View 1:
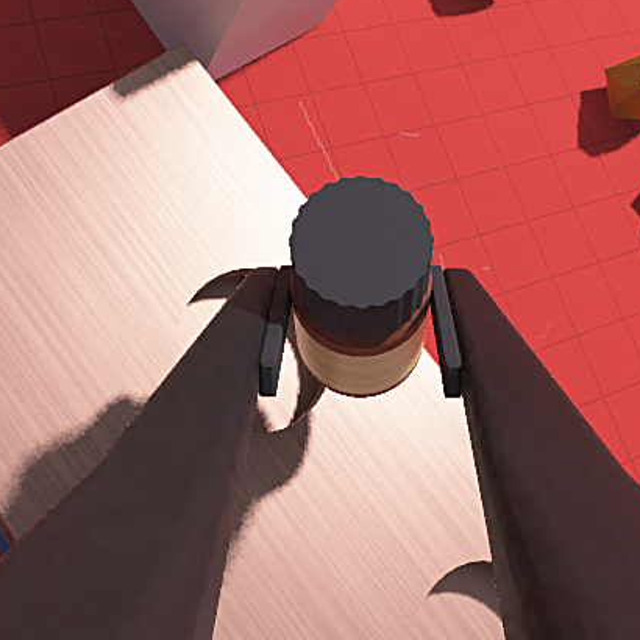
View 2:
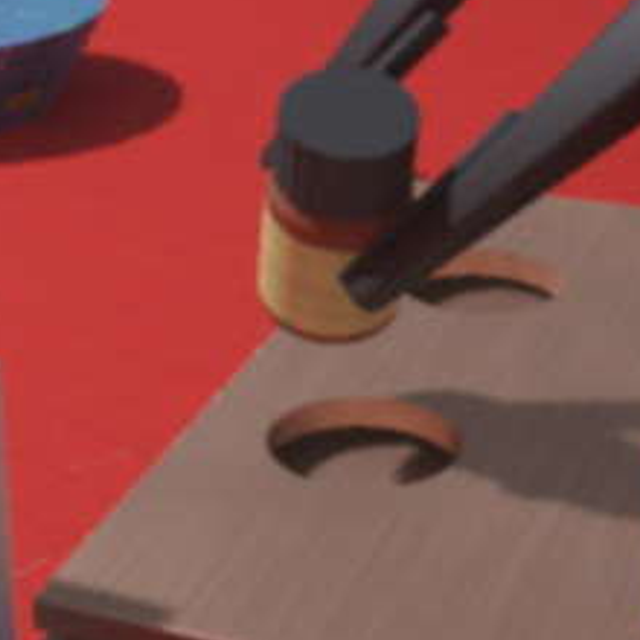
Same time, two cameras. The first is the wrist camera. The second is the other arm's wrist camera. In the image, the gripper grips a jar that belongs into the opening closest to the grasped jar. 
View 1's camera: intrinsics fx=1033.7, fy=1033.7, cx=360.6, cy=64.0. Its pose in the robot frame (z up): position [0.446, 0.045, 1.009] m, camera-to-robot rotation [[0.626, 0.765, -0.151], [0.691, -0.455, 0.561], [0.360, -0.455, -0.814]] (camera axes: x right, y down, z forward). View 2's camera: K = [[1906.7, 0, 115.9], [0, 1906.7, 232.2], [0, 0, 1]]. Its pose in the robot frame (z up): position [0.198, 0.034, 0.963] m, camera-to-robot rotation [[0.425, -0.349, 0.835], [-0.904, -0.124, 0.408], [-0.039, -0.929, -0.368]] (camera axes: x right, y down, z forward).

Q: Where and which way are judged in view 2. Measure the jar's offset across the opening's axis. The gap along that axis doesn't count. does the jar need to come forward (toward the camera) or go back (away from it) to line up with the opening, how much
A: forward, 12.5 mm
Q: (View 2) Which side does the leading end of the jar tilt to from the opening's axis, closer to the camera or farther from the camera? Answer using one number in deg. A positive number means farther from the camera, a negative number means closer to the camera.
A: +21
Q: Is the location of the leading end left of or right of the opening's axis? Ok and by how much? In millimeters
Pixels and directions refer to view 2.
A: left, 5.5 mm
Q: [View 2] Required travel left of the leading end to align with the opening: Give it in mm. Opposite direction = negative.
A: -5.5
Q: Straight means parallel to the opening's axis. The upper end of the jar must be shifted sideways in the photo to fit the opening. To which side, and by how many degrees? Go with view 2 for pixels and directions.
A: Left, 4°
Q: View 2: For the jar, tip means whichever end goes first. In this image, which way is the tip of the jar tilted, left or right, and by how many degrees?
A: Left, 4 degrees
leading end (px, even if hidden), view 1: (360, 338)
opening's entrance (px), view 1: (256, 347)
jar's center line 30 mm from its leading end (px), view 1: (361, 264)
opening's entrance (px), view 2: (363, 440)
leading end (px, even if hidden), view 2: (328, 303)
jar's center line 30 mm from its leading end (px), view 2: (343, 157)
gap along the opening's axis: 17.2 mm
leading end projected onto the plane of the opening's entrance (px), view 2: (327, 402)
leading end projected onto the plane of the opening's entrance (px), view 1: (327, 361)
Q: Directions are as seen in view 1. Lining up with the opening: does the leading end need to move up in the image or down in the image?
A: up
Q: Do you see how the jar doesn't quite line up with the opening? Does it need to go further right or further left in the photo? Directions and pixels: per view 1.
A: It needs to go further left.
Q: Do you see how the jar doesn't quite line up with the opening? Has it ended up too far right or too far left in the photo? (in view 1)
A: It's ended up too far right.
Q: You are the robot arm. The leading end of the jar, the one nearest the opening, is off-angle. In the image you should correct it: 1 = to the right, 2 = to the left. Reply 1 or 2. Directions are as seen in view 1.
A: 2
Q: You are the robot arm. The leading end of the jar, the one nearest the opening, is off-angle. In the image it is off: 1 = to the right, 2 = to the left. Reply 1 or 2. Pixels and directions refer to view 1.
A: 1
